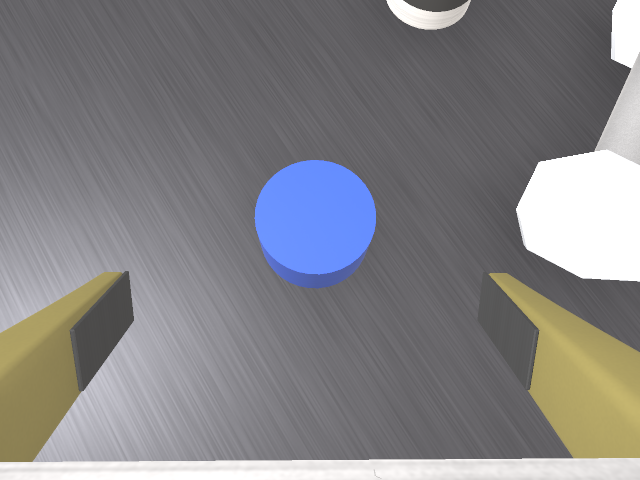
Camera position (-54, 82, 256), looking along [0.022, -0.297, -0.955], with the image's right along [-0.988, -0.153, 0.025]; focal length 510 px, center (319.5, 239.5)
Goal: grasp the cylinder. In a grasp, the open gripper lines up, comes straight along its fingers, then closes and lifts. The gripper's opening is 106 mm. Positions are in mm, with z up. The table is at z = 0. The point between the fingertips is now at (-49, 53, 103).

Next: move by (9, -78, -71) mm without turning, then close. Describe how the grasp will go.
It slips out of the fingers as they lift.

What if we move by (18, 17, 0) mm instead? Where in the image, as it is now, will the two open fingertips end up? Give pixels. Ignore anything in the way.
(55, 342) and (415, 342)

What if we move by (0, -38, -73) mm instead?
(205, 245) and (434, 246)

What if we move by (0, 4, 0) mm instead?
(128, 307) and (479, 307)

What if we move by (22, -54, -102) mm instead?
(181, 226) and (382, 227)

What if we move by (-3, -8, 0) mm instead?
(149, 271) and (492, 272)

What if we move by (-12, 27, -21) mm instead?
(168, 395) and (491, 394)
